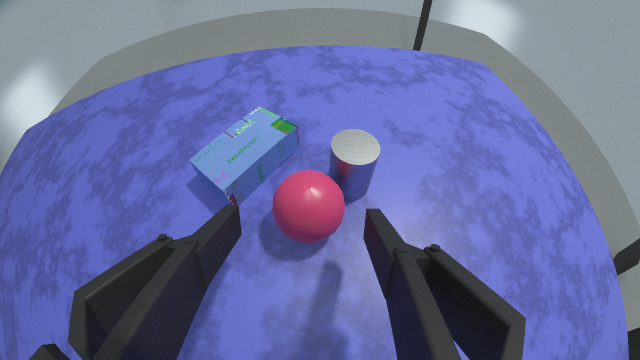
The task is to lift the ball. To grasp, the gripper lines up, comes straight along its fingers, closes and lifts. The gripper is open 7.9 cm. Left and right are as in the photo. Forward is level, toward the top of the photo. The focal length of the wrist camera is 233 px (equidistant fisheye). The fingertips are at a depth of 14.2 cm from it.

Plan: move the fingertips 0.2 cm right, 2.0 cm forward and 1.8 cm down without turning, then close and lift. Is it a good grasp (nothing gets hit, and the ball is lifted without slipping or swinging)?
Yes

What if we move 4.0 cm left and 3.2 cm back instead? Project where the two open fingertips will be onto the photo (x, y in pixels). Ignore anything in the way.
(177, 260) and (299, 274)

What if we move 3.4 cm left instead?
(195, 217) and (310, 224)

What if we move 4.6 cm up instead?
(215, 177) and (382, 181)

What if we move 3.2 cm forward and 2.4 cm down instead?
(255, 197) and (355, 200)

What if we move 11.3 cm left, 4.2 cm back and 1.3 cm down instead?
(113, 262) and (189, 282)
